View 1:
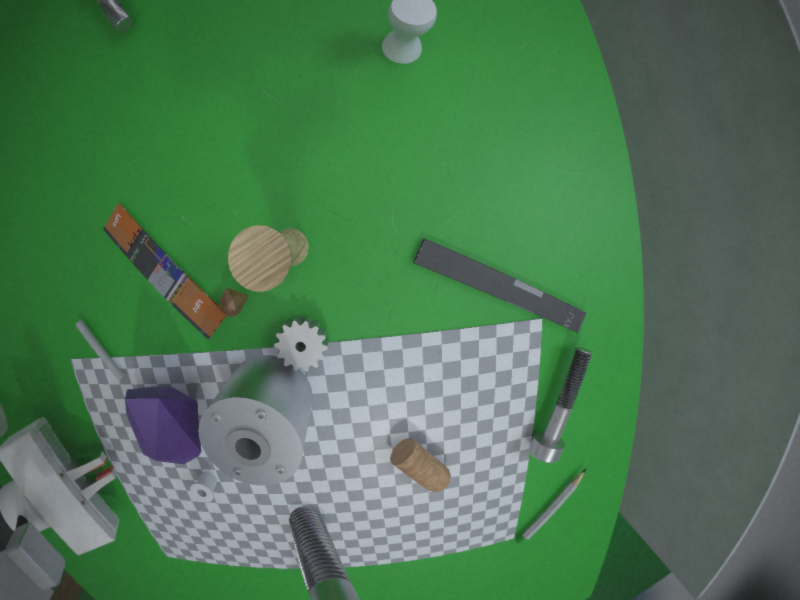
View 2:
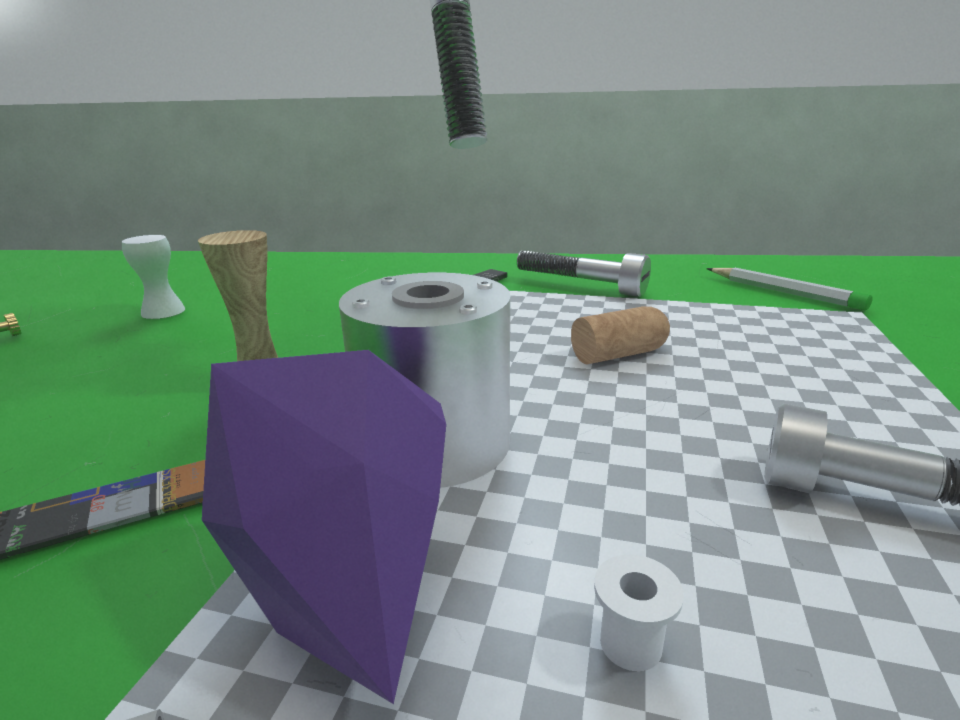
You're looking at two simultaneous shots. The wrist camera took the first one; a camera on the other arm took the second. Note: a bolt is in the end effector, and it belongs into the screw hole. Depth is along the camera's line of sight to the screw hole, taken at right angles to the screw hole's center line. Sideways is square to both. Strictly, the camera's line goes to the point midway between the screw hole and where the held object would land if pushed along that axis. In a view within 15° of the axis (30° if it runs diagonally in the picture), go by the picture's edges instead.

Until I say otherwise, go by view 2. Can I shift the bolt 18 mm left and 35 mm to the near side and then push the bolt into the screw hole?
Not yet. Tilt the bolt's rear end 6 degrees right and 20 degrees to the near side, pivoting on its tip. Then make that move, and guide it straight in.
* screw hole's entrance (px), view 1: [247, 449]
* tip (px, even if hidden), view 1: [305, 518]
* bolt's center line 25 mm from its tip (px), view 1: [315, 550]
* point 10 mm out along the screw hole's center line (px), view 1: [243, 459]
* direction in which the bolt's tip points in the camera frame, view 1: [-0.40, 0.02, 0.92]
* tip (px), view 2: [468, 143]
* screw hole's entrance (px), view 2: [427, 291]
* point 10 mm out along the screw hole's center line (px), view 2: [426, 265]
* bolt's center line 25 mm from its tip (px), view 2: [460, 79]
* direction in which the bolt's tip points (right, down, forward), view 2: [0.13, 0.99, 0.08]
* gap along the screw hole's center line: 50 mm
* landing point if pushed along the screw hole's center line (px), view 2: [471, 265]
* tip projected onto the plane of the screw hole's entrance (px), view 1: [313, 455]
